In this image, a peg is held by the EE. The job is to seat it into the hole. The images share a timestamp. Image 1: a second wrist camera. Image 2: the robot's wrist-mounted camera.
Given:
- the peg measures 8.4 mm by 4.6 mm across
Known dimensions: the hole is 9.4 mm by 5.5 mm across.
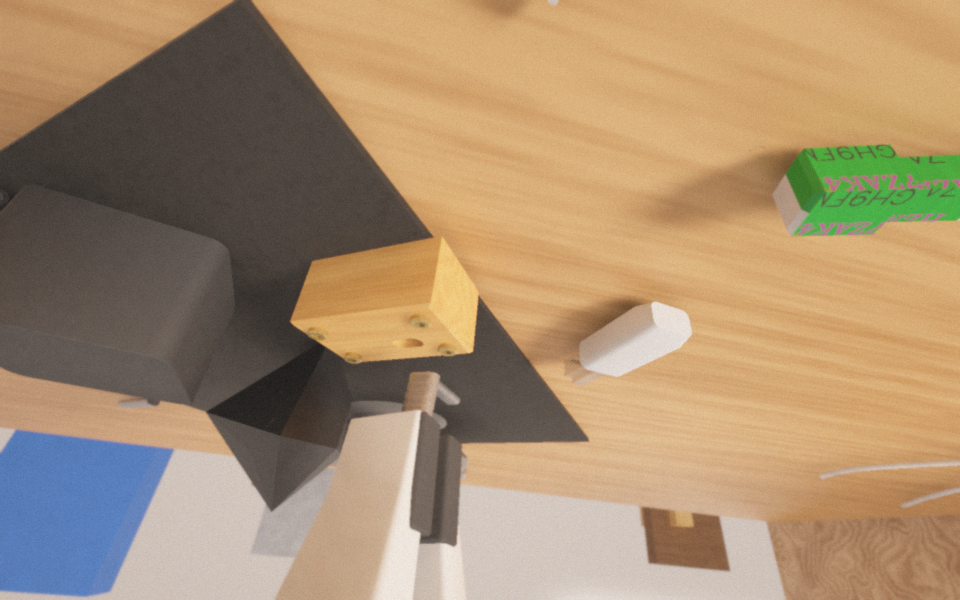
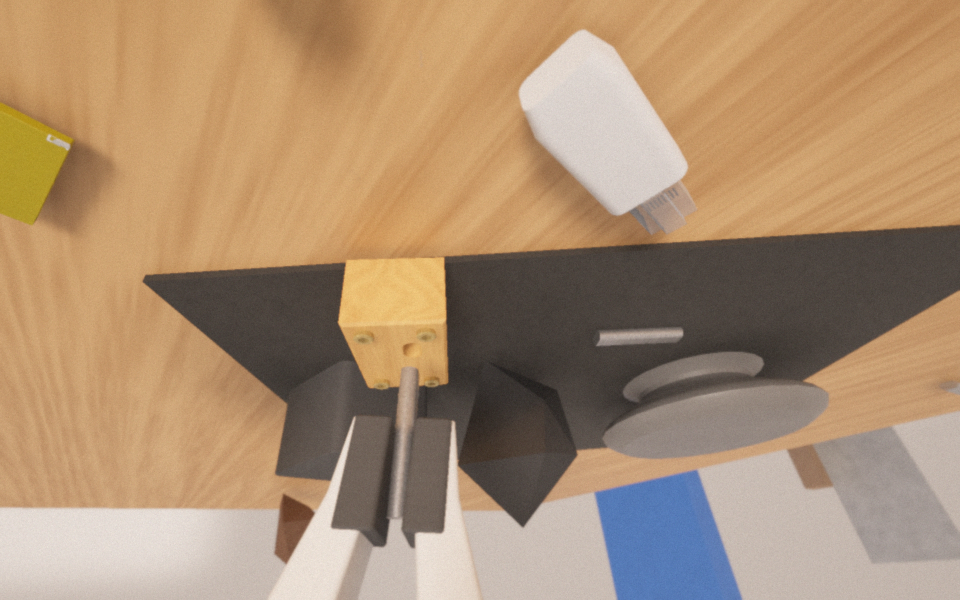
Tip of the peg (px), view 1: (425,375)
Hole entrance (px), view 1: (408,343)
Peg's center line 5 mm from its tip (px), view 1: (421,393)
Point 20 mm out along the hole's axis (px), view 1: (395,412)
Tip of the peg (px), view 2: (410,372)
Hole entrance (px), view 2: (412,350)
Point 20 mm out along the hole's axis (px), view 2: (411,417)
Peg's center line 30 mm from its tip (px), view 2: (400,497)
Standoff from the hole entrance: 10.1 mm
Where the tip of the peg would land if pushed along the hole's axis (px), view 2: (411,339)
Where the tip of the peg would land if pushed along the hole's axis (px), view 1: (430,341)
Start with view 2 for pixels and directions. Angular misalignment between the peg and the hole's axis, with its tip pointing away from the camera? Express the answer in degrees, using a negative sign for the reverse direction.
-2.1
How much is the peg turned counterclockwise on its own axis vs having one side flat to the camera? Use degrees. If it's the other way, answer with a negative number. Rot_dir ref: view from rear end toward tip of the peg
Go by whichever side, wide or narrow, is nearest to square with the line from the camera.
+6.9
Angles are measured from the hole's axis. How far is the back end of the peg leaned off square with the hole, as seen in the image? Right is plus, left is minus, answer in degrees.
-3.6°
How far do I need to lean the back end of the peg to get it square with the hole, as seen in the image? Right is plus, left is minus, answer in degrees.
3.6°
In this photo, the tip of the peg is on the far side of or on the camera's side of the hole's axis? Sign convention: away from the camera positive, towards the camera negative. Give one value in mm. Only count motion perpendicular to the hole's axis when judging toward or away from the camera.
-7.1
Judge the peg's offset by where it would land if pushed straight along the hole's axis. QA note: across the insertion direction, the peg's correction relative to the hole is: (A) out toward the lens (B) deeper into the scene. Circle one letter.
B
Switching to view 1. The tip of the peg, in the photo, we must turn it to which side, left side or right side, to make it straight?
left
